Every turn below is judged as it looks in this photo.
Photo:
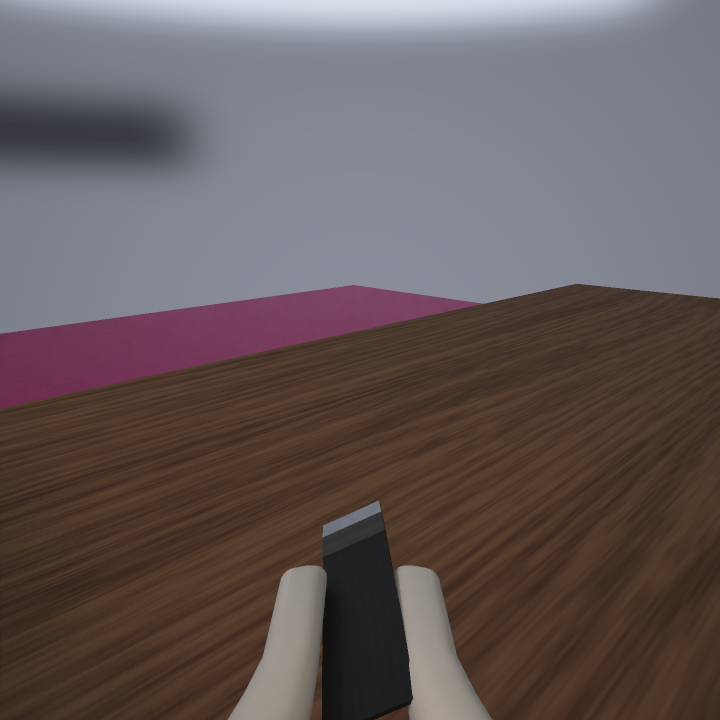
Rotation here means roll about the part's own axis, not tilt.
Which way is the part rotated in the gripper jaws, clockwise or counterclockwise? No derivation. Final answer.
Counterclockwise
